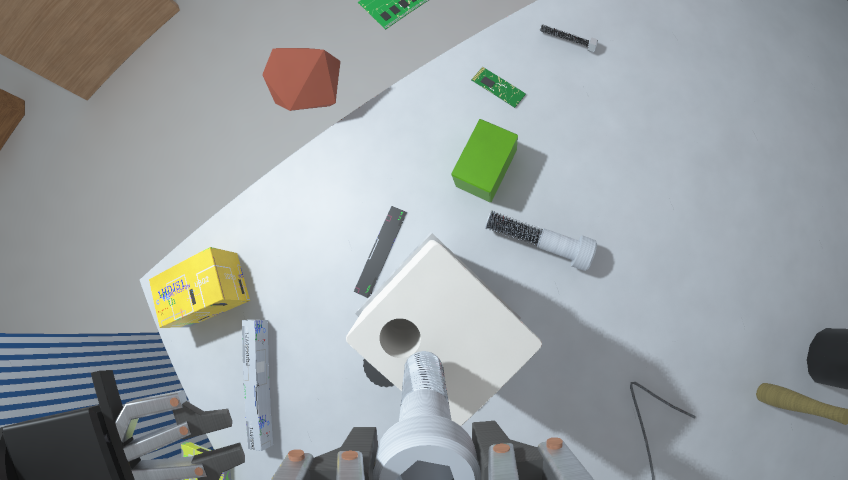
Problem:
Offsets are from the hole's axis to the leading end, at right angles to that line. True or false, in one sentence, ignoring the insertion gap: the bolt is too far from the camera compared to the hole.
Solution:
True, it is too far from the camera.
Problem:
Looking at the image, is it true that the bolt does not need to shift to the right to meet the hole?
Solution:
Yes
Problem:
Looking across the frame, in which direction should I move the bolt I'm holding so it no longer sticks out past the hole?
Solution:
To the left.
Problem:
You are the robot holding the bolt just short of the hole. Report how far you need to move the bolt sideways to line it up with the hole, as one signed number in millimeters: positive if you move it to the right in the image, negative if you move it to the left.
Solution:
-12.8 mm
